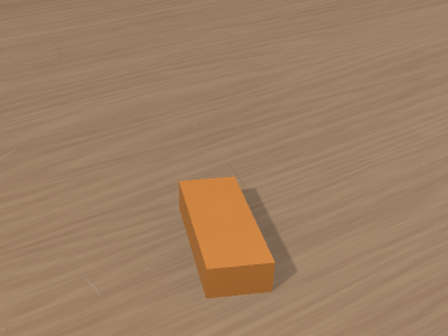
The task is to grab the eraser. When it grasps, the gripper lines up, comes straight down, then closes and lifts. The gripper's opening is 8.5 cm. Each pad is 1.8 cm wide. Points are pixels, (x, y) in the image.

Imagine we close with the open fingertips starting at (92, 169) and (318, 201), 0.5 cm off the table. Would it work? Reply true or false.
false
